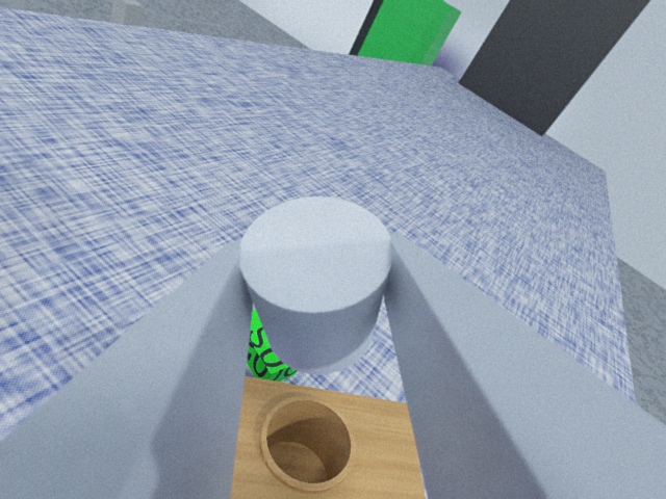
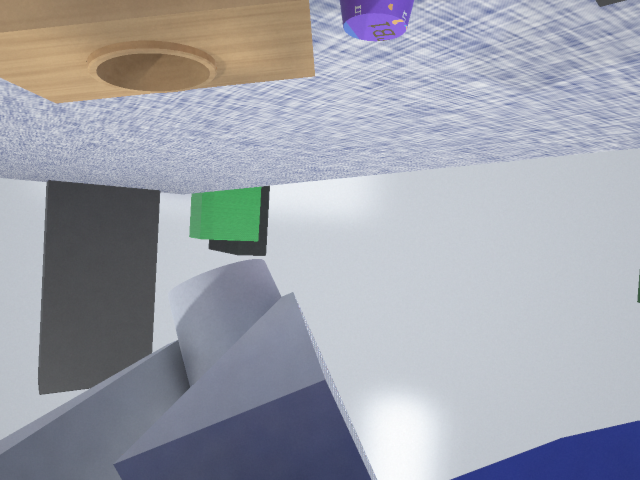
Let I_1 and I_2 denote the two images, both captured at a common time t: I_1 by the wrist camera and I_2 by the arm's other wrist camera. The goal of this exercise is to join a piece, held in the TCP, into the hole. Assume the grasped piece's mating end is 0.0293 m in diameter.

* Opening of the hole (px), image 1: (309, 438)
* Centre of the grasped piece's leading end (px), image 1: (319, 324)
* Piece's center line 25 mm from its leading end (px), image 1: (316, 260)
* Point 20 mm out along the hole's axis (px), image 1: (325, 404)
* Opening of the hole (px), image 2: (155, 74)
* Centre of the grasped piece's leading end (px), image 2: (217, 278)
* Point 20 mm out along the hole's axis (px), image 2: (163, 146)
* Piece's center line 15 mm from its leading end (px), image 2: (236, 331)
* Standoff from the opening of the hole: 57.7 mm
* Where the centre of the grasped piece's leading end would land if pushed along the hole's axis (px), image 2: (195, 65)
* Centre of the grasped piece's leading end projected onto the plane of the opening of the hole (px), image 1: (273, 443)

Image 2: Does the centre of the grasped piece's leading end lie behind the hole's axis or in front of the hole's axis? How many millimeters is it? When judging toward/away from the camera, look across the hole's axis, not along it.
In front, 6.8 mm

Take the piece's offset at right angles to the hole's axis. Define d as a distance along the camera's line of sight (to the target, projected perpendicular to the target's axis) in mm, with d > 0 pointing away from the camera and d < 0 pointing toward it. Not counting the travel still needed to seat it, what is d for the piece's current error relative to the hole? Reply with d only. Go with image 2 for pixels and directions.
-6.8

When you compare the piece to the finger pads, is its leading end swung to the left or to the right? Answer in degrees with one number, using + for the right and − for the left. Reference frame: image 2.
0

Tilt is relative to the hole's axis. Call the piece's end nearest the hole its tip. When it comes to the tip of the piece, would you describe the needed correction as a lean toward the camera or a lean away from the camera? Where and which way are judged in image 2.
Toward

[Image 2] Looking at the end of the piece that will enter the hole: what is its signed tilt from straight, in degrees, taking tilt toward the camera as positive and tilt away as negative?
-17°

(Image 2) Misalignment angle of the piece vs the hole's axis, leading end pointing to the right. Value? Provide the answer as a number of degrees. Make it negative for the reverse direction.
-12
